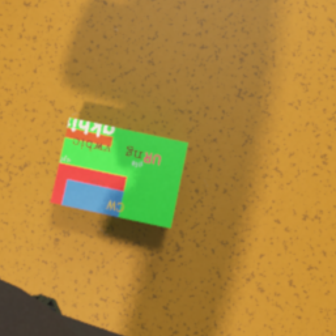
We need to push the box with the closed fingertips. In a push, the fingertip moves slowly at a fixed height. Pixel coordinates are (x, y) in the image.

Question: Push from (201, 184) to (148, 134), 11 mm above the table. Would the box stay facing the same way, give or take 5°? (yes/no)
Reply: no
